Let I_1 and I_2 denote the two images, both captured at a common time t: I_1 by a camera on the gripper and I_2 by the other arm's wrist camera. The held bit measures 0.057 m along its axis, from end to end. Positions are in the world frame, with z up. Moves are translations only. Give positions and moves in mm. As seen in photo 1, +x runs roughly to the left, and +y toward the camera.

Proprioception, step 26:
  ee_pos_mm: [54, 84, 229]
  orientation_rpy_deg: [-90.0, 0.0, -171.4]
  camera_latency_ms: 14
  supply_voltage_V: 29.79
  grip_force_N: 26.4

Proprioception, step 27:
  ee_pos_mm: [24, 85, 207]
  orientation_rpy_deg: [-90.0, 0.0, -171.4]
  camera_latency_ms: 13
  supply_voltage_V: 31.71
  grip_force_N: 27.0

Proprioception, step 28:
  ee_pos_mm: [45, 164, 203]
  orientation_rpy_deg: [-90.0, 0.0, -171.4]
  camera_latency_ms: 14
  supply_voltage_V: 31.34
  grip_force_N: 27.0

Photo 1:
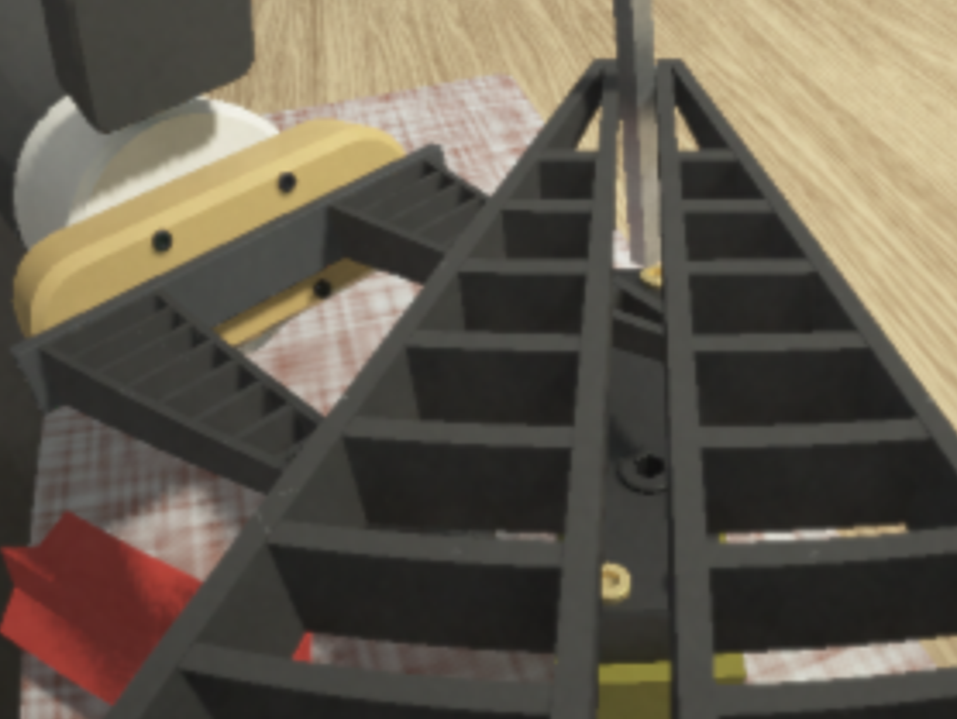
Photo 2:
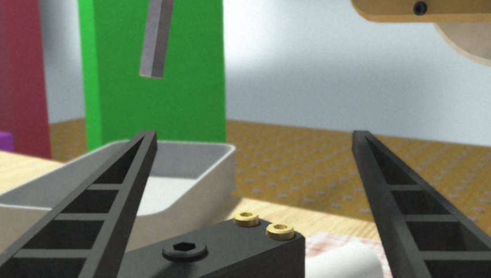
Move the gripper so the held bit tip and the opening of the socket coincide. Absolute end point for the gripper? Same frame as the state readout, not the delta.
[43, 171, 164]

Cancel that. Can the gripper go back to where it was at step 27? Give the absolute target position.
[24, 85, 207]

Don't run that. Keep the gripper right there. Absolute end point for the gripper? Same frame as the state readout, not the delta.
[45, 164, 203]
